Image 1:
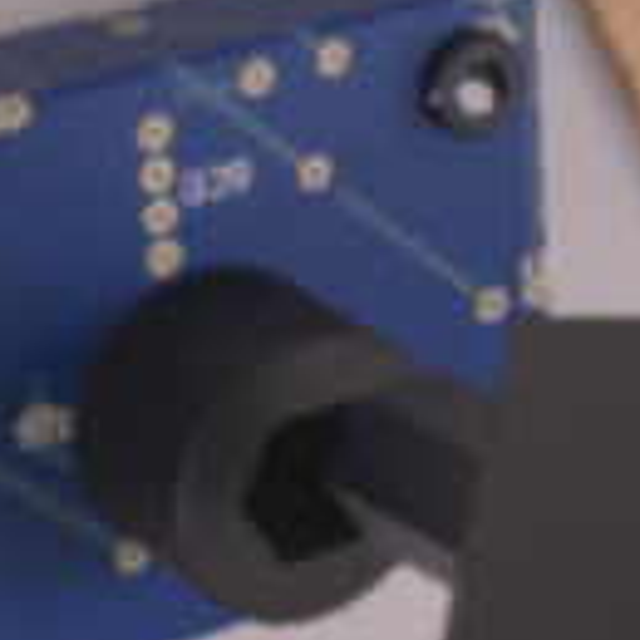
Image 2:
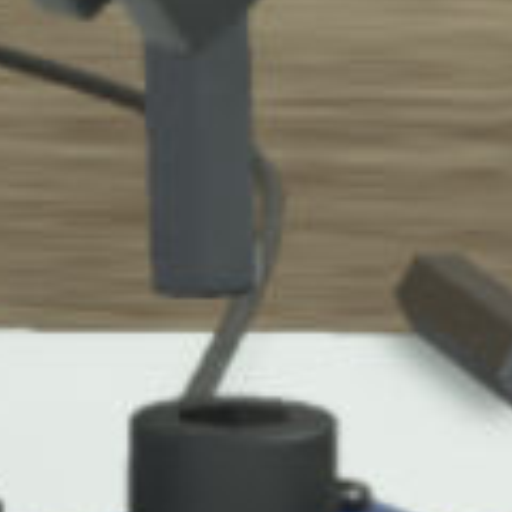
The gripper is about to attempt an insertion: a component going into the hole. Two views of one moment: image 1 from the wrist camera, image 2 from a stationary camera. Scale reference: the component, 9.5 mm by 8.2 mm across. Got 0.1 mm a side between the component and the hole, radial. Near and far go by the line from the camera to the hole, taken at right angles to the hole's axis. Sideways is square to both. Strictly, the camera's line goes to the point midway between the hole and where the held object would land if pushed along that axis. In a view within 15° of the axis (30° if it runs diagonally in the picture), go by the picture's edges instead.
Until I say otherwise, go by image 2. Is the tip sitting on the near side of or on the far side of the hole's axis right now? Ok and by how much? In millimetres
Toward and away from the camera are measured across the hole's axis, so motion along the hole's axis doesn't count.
far side, 4.4 mm

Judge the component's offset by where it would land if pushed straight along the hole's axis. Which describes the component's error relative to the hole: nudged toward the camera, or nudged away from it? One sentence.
It's nudged away from the camera.

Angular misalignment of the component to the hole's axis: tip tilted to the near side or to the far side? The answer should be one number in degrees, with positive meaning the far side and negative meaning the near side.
-3

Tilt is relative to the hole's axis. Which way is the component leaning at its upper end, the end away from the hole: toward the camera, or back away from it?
Back away from it

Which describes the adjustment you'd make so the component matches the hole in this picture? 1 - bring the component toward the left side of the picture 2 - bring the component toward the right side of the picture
2

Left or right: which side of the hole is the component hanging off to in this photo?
left

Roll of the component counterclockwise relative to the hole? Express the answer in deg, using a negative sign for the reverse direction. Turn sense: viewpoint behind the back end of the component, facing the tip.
-1
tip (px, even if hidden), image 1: (404, 454)
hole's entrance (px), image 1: (318, 481)
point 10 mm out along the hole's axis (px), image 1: (419, 550)
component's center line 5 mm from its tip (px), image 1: (456, 482)
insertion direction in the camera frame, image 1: [-0.62, -0.21, 0.76]
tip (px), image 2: (205, 292)
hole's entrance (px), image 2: (233, 415)
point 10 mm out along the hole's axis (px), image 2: (235, 289)
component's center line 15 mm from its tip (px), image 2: (199, 102)
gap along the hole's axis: 8.9 mm
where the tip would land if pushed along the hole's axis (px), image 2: (203, 403)
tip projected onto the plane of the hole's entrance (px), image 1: (314, 396)
